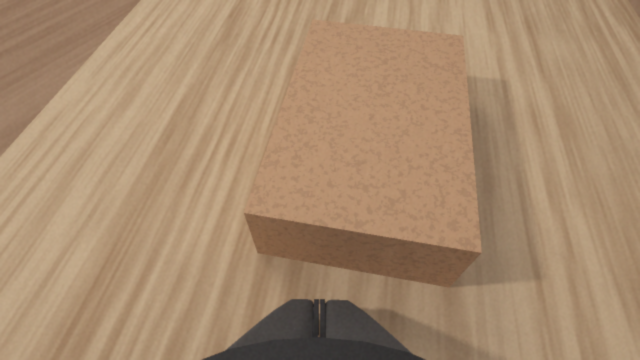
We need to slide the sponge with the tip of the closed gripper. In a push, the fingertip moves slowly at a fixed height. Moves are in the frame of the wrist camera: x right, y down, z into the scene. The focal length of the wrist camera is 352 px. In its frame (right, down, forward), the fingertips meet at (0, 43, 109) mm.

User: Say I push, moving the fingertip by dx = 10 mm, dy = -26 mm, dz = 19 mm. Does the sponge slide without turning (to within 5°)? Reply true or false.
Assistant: true

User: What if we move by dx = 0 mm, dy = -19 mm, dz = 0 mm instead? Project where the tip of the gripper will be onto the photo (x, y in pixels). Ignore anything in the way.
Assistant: (319, 257)

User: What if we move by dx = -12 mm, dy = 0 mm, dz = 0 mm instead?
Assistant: (282, 318)
